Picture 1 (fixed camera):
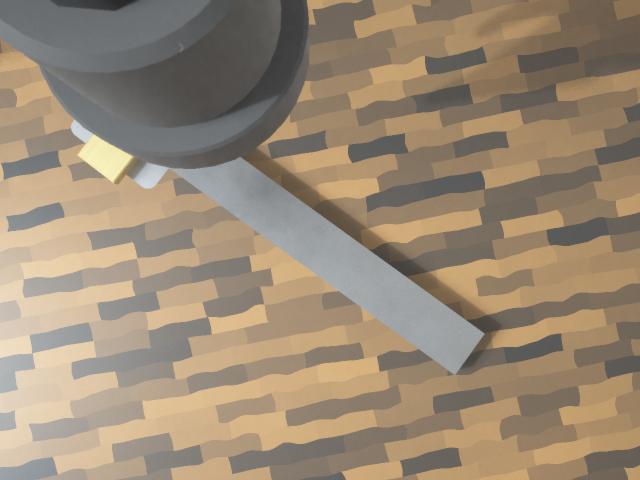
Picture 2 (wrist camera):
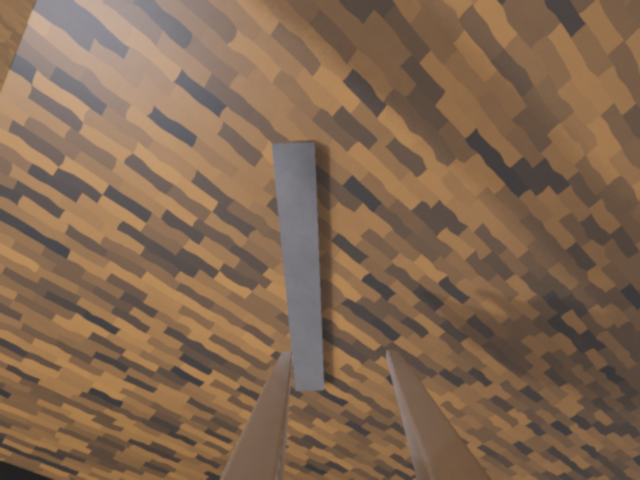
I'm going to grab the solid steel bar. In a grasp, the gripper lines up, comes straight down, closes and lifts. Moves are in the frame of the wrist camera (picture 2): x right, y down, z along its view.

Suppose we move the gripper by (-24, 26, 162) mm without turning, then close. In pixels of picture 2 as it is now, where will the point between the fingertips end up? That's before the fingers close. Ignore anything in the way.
(304, 317)

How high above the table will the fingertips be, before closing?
8 mm

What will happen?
It swings in the fingers, since they grip too far from its center of mass.

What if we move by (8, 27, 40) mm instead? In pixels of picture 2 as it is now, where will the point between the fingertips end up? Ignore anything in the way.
(348, 374)

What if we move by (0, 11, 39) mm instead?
(335, 346)

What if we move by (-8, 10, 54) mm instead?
(321, 337)

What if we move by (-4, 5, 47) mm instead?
(327, 333)

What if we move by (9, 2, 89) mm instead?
(343, 311)

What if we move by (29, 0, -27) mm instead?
(426, 383)

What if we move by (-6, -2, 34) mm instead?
(325, 327)

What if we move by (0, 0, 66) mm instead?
(333, 316)
